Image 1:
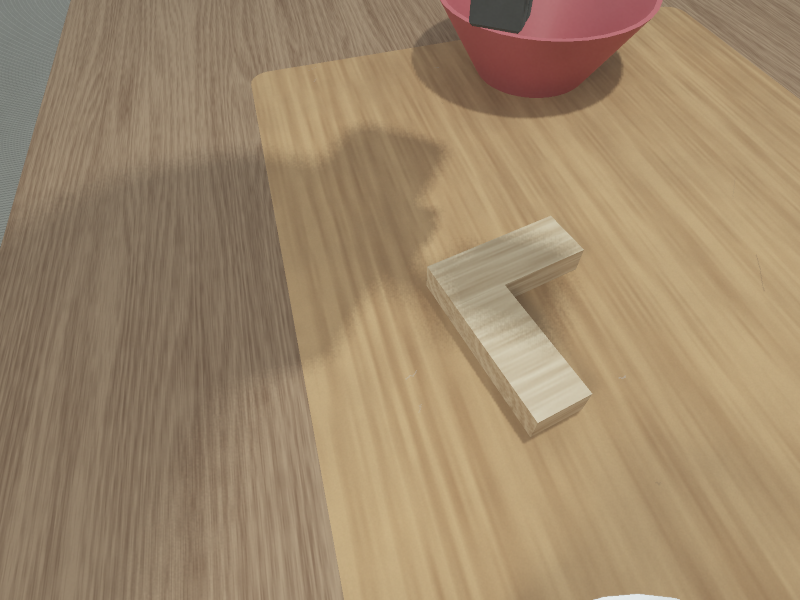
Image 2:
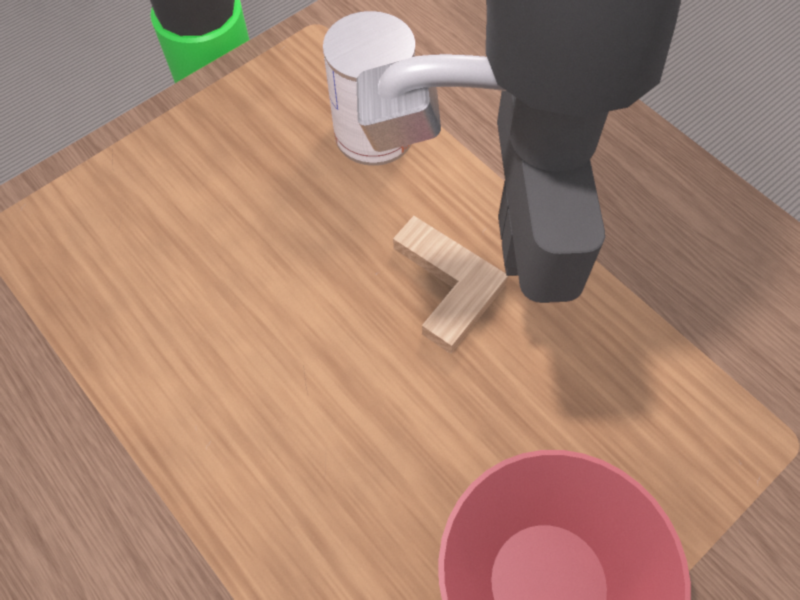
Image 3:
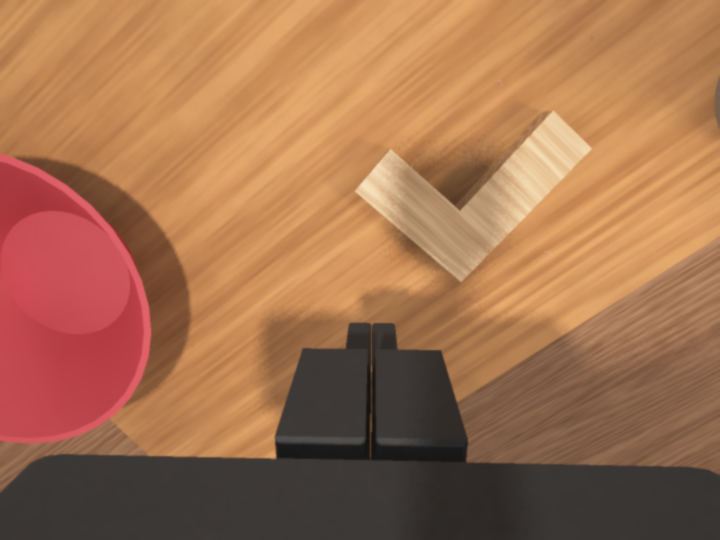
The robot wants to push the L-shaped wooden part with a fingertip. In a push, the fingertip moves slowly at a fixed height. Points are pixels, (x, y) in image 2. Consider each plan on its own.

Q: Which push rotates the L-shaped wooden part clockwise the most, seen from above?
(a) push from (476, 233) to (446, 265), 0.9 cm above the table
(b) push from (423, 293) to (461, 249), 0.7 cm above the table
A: (b)

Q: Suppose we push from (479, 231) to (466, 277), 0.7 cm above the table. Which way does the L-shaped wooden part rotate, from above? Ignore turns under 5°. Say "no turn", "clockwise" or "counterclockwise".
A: clockwise

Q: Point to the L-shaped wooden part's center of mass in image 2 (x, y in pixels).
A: (451, 280)

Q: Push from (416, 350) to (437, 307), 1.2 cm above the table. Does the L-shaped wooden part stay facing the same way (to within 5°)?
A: Yes

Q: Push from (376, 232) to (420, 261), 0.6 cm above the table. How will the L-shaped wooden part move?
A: It slides along with almost no turn.

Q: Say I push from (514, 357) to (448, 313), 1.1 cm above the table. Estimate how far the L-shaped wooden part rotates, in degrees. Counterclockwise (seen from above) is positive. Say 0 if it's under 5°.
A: -22

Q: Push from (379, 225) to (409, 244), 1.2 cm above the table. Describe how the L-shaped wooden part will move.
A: It slides along with almost no turn.

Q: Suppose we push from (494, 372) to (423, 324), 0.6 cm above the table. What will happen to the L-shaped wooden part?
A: It slides, and turns clockwise by about 35° (seen from above).

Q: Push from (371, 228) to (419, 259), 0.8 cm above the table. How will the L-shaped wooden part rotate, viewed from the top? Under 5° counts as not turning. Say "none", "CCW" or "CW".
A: none

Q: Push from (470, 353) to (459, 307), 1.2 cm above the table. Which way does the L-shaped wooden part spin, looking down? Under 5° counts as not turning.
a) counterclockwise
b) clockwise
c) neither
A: b
